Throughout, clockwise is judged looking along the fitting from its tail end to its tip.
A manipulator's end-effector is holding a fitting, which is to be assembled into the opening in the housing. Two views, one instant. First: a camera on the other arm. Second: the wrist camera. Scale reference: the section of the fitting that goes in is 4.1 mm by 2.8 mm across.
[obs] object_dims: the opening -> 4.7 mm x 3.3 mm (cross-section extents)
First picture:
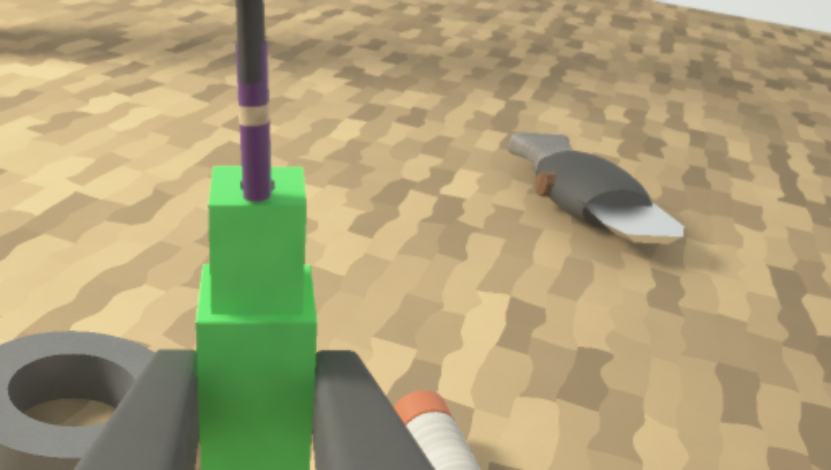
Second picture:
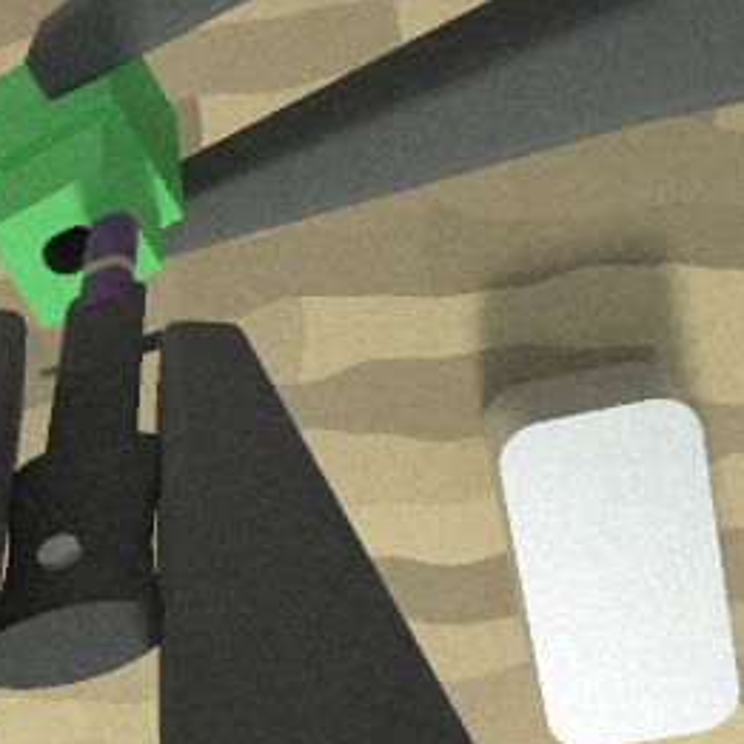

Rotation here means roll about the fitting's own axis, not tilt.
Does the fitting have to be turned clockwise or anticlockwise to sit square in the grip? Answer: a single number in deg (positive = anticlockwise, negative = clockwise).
-26

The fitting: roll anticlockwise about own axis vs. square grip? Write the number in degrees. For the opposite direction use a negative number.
26
